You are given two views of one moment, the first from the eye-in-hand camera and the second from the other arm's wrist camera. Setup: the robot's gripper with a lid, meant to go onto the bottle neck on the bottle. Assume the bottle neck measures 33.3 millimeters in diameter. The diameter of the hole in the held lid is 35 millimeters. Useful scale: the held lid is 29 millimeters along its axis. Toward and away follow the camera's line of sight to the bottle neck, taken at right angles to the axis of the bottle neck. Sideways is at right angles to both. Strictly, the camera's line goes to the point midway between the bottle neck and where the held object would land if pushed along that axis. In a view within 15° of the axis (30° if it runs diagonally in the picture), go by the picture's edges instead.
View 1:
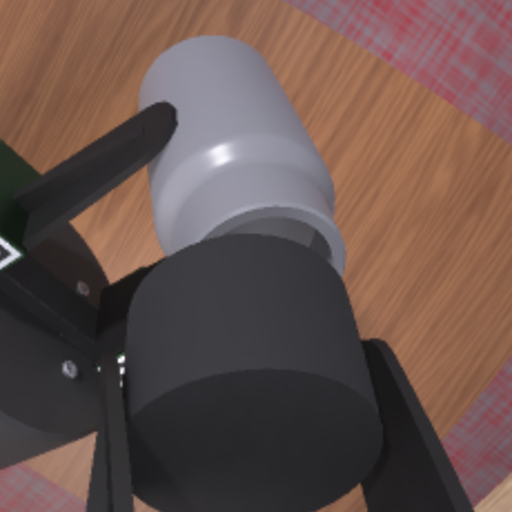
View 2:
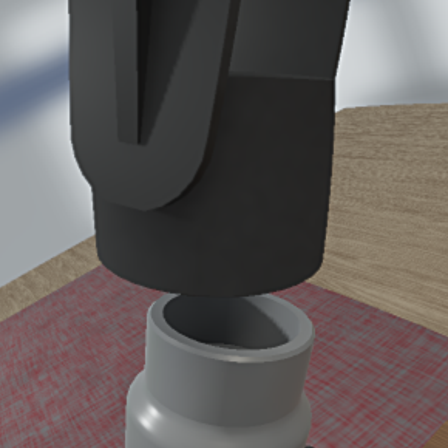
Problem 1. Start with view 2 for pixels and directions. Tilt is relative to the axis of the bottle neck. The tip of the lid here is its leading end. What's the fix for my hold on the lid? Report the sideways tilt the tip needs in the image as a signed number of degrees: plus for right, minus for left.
-3°
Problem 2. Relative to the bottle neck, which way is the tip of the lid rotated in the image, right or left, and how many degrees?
Right, 3 degrees
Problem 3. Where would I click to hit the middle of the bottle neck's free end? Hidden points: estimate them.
[232, 315]
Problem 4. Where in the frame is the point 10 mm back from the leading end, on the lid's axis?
[210, 189]
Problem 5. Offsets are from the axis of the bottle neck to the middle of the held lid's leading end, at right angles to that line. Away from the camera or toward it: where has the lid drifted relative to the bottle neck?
Toward it
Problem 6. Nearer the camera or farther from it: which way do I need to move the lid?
Farther from it.
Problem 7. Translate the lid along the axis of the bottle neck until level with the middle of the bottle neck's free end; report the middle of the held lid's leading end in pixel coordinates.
[203, 326]
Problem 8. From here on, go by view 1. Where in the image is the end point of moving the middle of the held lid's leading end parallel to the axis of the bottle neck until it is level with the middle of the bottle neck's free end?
[226, 267]
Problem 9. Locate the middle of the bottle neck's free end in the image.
[265, 275]
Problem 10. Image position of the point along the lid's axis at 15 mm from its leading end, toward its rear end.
[245, 388]
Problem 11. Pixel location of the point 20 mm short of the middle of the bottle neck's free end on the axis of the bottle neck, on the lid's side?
[287, 348]
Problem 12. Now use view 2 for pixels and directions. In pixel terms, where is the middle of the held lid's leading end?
[210, 246]
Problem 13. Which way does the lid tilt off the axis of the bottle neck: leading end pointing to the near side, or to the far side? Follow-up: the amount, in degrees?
5 deg to the far side
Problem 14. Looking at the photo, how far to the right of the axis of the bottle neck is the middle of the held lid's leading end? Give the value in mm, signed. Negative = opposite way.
-5.2
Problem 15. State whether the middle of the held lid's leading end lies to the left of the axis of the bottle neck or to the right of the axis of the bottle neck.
Left
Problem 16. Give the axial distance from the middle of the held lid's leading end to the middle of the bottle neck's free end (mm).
15.4
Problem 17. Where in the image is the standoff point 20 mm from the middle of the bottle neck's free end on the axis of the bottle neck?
[242, 214]
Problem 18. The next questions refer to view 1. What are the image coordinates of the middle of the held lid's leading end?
[239, 323]
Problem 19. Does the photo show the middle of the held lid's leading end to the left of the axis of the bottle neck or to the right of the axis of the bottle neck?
Left
